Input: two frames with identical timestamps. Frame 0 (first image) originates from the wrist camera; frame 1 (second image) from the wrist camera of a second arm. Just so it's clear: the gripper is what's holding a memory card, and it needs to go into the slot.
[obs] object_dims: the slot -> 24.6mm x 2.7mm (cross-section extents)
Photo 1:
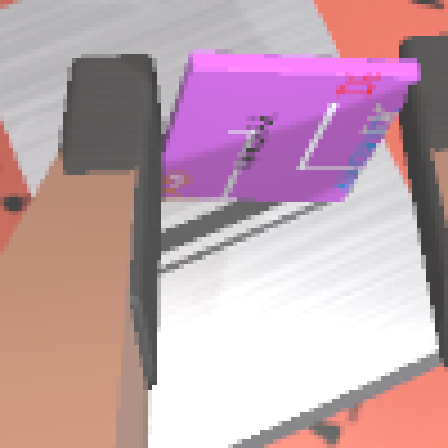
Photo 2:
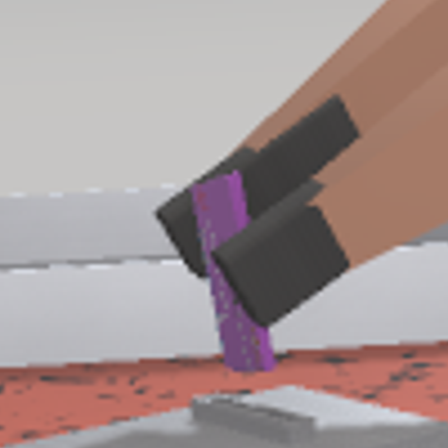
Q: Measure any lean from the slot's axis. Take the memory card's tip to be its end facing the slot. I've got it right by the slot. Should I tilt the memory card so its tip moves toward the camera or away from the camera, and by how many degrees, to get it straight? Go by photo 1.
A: Tip away from the camera, 8°

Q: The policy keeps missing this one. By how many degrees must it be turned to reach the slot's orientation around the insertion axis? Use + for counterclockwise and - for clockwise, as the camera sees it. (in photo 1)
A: 21°

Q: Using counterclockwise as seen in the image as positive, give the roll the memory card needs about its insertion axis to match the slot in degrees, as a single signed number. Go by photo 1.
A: 21
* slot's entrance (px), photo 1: (245, 208)
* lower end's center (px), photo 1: (246, 193)
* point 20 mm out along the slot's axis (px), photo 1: (248, 158)
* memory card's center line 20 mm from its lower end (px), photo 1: (282, 118)
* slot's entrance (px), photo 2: (251, 407)
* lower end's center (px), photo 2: (250, 370)
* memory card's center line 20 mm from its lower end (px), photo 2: (227, 252)
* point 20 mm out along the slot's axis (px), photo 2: (248, 290)
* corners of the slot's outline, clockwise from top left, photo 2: (202, 397), (214, 395), (303, 418), (290, 420)
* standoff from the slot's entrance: 6.5 mm
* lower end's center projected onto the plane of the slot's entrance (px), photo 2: (251, 407)
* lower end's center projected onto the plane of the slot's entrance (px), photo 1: (245, 208)

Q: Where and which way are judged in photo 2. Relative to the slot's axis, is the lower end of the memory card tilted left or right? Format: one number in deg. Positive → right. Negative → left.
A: 10

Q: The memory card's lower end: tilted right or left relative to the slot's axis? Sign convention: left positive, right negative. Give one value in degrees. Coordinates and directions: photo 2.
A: -10
